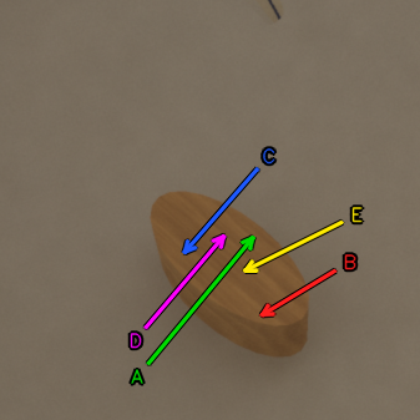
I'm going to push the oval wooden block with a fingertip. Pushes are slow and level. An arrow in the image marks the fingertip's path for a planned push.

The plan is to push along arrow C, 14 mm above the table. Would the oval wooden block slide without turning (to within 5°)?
No.
